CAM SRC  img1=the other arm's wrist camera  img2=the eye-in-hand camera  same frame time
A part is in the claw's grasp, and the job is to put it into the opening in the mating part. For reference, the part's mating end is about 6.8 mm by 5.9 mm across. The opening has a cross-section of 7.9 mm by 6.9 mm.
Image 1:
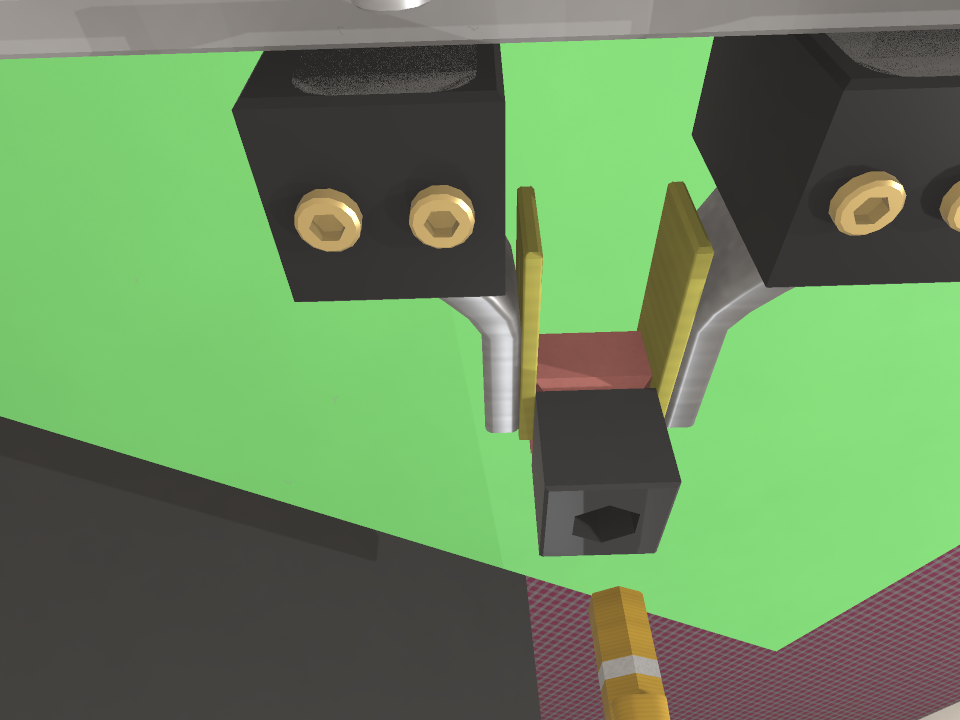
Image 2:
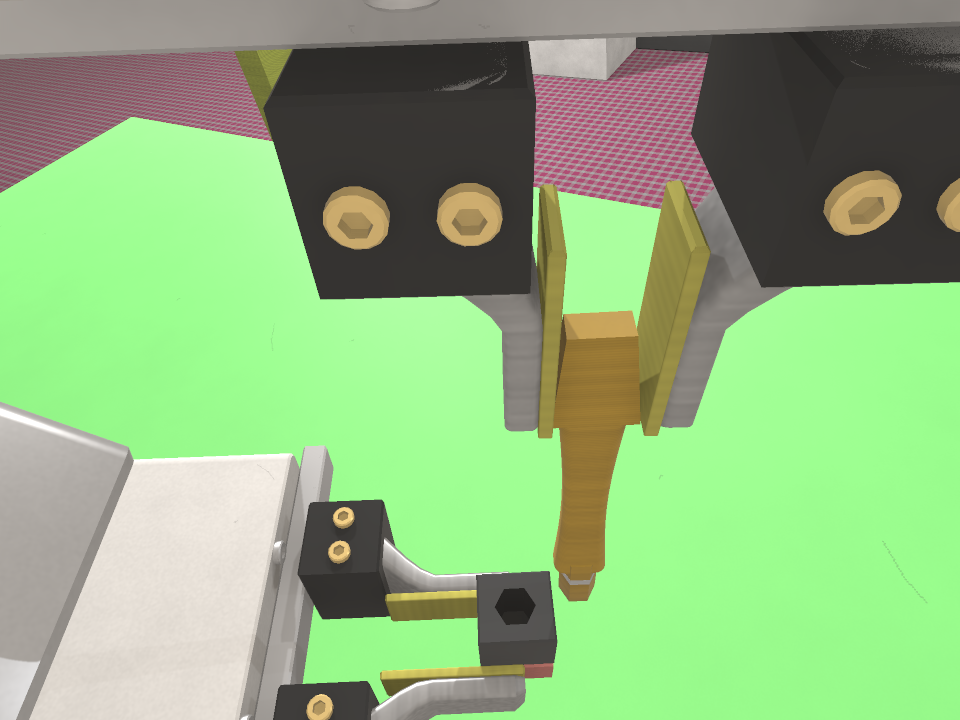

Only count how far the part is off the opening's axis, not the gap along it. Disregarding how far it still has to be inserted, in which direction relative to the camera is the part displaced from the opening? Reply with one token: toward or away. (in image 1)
away

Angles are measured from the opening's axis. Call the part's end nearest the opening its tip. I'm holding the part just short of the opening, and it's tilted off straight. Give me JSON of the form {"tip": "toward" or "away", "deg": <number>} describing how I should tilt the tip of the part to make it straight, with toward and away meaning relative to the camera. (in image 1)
{"tip": "toward", "deg": 2}

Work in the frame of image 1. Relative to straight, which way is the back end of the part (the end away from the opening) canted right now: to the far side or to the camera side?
Camera side
